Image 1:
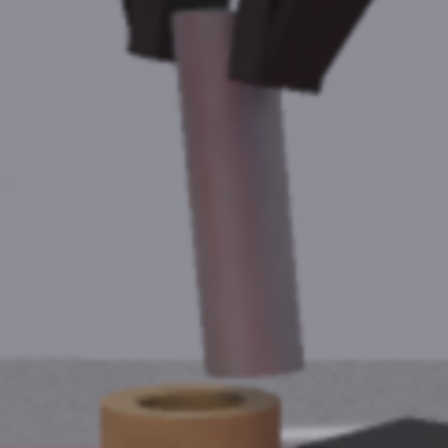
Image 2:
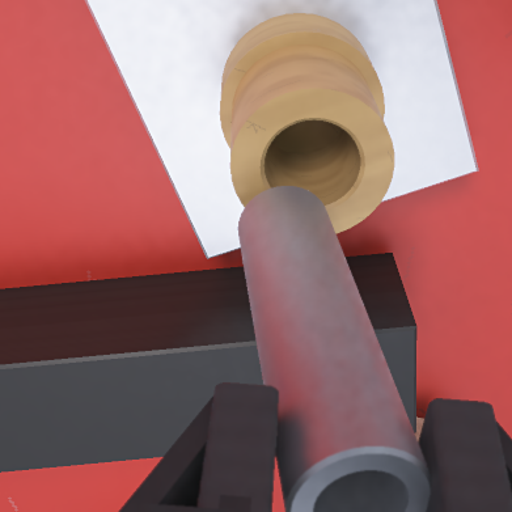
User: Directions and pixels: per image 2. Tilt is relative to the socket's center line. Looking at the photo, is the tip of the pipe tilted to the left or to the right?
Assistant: To the left.

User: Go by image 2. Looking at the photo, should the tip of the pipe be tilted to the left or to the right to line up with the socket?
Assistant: To the right.

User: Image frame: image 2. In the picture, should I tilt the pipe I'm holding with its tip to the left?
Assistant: No

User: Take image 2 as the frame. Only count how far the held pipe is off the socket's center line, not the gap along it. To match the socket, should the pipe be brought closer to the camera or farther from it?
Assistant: Closer

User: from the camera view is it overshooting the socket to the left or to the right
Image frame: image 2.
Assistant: to the left
